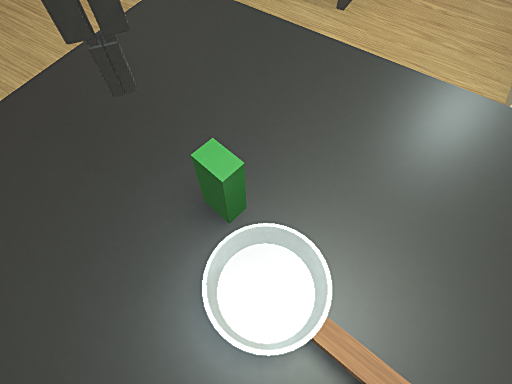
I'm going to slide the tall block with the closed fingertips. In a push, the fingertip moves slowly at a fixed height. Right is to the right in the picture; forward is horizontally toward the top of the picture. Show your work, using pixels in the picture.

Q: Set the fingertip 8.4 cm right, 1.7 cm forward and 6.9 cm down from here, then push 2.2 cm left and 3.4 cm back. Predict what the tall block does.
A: Center of mass: (221, 184)
Path: (243, 131) to (218, 162)
The push is 8.4 cm up, and the edge of the base is 1.4 cm past the center of mass.
Tipping takes table friction over about 0.2, and most tables have more.
Answer: It starts to tip over.
